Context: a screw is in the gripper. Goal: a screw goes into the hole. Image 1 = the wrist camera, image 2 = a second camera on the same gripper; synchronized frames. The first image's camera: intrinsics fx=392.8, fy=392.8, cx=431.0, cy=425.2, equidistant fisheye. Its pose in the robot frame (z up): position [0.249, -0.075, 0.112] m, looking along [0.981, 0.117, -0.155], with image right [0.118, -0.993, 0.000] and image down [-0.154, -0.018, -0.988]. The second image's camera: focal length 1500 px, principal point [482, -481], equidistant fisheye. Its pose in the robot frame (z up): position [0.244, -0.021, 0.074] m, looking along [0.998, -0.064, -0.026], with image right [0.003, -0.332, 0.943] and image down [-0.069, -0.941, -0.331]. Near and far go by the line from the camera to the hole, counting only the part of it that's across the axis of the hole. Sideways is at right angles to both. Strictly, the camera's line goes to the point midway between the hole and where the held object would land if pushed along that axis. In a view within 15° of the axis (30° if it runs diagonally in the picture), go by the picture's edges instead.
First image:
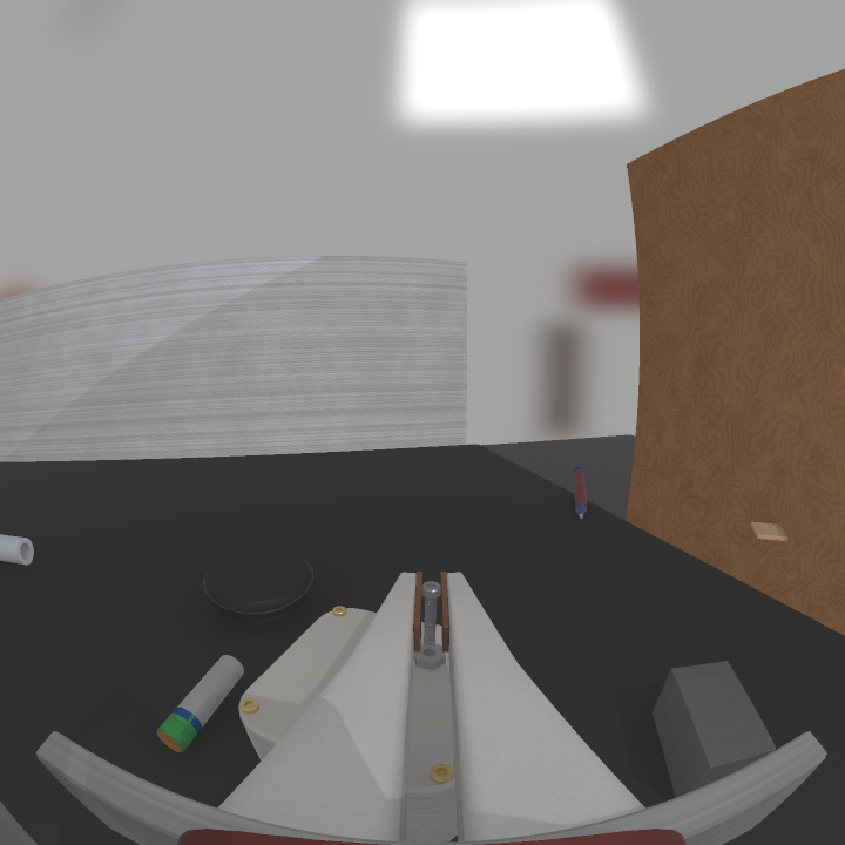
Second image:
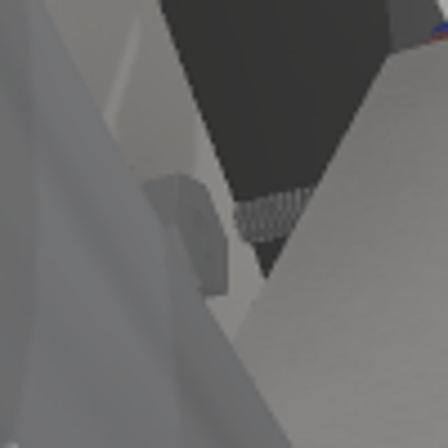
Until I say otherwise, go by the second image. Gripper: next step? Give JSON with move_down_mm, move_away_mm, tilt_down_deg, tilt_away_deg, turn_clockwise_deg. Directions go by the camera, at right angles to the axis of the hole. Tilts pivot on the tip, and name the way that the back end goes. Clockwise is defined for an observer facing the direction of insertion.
{"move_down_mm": 0.0, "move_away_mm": 0.0, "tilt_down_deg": -2, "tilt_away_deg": -1, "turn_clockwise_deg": 0}
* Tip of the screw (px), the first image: [429, 644]
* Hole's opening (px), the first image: [429, 652]
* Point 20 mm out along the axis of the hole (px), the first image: [429, 591]
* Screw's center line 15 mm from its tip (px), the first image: [431, 599]
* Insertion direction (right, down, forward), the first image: [0.00, 0.99, 0.16]
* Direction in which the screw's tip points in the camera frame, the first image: [-0.03, 0.99, 0.15]
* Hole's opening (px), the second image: [203, 233]
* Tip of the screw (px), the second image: [241, 224]
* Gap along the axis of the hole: 2.7 mm
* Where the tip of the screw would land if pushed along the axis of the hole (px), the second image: [203, 233]
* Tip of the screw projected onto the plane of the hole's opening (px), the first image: [429, 652]
